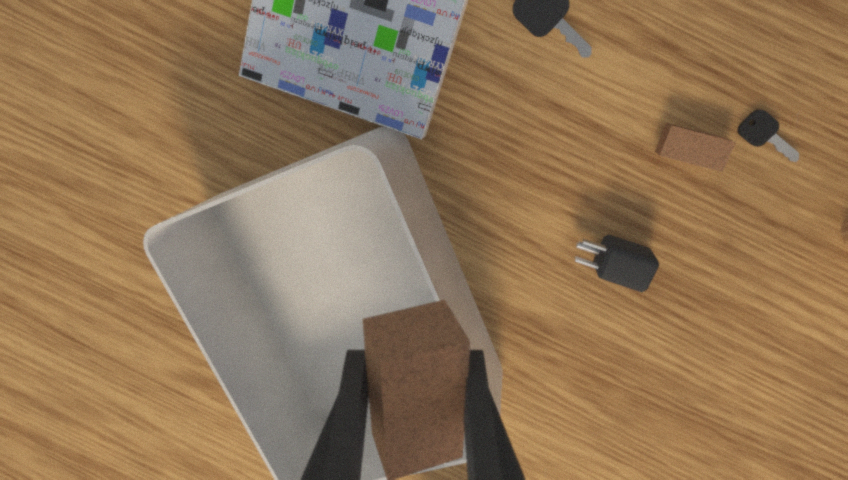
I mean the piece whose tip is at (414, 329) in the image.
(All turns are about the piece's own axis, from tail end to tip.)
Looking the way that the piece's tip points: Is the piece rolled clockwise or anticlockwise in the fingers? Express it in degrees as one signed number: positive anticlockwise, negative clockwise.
-19.9
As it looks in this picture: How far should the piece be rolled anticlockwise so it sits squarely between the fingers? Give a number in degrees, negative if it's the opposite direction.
-19.9
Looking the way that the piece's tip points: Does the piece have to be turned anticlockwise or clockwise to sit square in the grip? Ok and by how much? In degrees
anticlockwise, 19.9 deg
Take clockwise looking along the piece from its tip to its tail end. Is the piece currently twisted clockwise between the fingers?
no
